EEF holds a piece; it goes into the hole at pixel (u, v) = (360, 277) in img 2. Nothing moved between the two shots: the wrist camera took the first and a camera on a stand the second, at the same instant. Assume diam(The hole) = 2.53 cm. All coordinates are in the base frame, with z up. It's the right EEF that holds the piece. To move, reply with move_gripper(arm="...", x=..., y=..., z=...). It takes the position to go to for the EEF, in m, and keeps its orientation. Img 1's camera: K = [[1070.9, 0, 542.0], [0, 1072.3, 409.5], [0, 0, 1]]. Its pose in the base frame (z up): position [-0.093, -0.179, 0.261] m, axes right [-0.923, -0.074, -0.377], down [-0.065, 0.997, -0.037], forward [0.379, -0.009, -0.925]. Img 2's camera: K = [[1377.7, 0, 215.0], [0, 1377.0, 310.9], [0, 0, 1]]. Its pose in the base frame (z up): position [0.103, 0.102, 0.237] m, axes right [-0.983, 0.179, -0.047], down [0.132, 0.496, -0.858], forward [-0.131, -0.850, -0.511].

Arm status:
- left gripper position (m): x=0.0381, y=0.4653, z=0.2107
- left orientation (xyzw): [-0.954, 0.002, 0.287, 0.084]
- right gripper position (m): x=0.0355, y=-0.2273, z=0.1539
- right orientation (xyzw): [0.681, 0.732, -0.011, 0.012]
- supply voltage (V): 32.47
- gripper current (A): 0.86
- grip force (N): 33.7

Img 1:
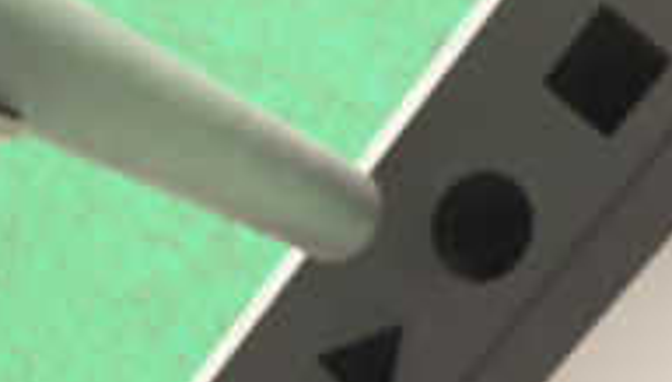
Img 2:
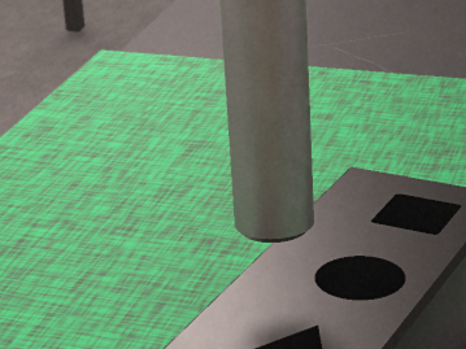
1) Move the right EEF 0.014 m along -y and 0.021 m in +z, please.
move_gripper(arm="right", x=0.0355, y=-0.2413, z=0.1749)
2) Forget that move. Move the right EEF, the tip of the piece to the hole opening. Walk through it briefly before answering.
Now at x=0.0355, y=-0.2273, z=0.1539
Move by x=-0.0241, y=-0.0012, z=-0.0189
x: 0.0355 - 0.0241 = 0.0114
y: -0.2273 - 0.0012 = -0.2285
z: 0.1539 - 0.0189 = 0.1350
=> move_gripper(arm="right", x=0.0114, y=-0.2285, z=0.1350)
